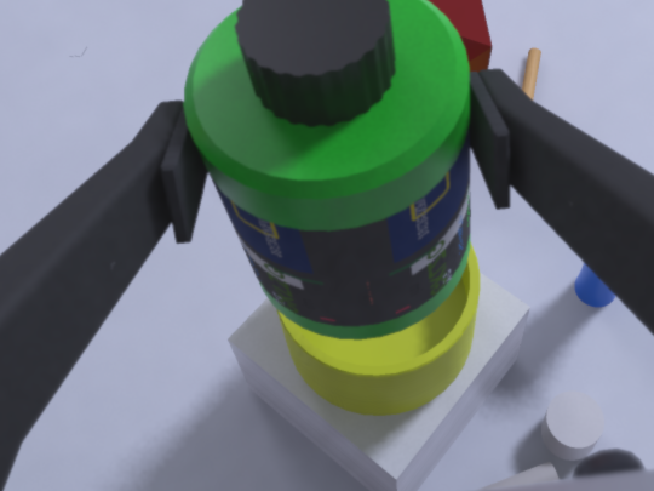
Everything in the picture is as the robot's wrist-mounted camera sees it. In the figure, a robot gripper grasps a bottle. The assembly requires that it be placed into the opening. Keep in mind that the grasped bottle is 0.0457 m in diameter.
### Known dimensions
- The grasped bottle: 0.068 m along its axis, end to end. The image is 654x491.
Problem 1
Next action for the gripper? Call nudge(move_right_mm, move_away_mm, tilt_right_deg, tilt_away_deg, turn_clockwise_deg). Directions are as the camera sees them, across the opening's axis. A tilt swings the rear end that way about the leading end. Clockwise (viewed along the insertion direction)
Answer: nudge(2.6, 10.1, 3, 0, 0)
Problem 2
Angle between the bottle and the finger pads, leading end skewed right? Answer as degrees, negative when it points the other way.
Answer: 3
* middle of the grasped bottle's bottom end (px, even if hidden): (361, 241)
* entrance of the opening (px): (376, 276)
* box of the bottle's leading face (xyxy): [264, 159, 461, 334]
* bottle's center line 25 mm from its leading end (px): (347, 175)
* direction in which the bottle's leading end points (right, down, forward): [0.08, 0.57, 0.82]
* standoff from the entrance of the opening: 37 mm
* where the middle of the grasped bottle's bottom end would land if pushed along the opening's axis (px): (369, 314)
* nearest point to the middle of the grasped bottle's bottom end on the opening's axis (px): (370, 199)
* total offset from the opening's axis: 10 mm
